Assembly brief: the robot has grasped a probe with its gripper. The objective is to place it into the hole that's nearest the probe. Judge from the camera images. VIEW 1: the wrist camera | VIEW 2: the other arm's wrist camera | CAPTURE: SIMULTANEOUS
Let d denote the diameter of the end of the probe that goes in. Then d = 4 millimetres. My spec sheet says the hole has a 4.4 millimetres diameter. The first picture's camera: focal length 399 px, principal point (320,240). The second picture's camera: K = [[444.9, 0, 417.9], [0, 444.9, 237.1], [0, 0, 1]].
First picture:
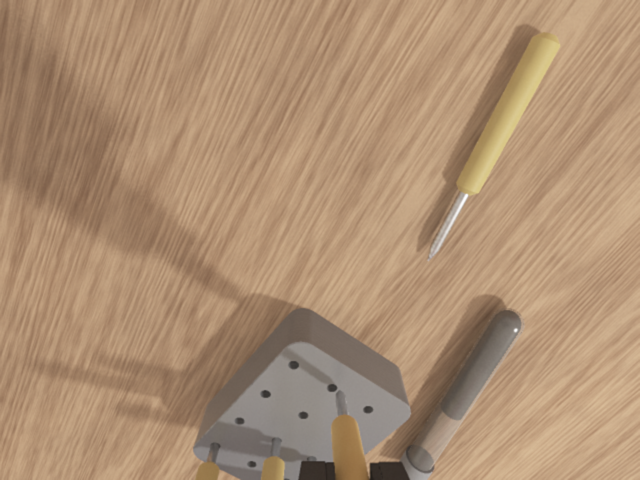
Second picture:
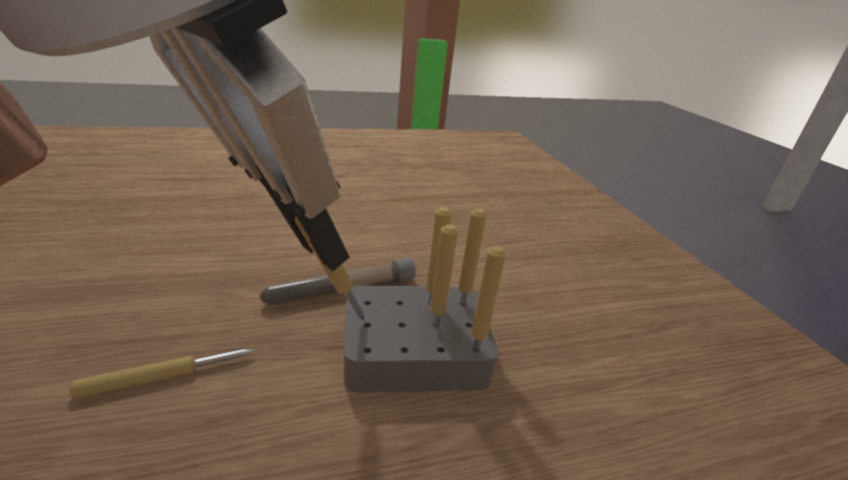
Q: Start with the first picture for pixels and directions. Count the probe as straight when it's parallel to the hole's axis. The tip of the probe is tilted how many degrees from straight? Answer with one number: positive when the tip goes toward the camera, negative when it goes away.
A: -24.3°
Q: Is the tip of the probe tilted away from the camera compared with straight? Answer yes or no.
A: yes
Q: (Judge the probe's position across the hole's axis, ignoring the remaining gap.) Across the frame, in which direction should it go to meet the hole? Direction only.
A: left
